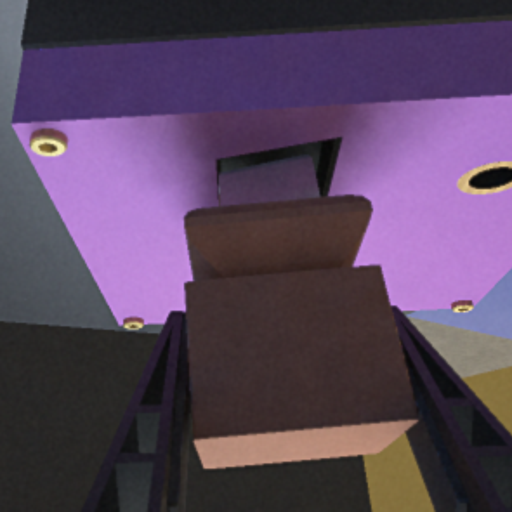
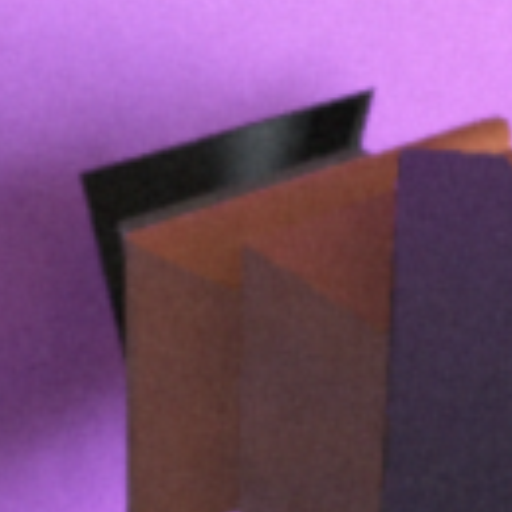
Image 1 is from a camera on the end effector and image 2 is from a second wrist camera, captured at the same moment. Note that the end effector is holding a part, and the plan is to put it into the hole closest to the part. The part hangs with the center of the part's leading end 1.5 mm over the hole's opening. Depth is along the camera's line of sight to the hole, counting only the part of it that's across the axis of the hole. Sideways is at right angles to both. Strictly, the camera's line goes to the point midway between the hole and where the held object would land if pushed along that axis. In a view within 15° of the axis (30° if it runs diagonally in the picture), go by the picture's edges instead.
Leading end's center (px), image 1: (261, 196)
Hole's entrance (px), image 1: (274, 190)
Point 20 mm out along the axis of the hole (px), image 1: (284, 280)
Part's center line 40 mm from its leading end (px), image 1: (290, 397)
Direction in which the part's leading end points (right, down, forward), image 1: [-0.07, -0.80, 0.59]
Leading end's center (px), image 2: (241, 254)
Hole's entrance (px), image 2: (237, 224)
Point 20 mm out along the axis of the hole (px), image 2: (355, 303)
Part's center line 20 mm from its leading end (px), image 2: (359, 330)
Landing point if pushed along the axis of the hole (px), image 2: (232, 248)
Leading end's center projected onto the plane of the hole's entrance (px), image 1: (260, 190)

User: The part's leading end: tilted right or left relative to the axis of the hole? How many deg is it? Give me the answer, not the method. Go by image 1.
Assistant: Left, 2°

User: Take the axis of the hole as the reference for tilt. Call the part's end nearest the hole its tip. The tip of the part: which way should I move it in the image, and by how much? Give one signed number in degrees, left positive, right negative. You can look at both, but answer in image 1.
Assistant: -2°

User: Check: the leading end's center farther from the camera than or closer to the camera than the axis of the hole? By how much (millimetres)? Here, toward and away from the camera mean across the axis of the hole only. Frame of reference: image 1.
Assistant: Closer, 0.7 mm

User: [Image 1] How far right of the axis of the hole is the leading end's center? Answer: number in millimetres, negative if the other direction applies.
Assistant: -2.8

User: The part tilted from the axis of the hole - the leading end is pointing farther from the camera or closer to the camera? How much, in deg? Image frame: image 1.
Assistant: Farther, 1°

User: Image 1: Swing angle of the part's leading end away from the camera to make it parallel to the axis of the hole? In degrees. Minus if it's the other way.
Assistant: -1
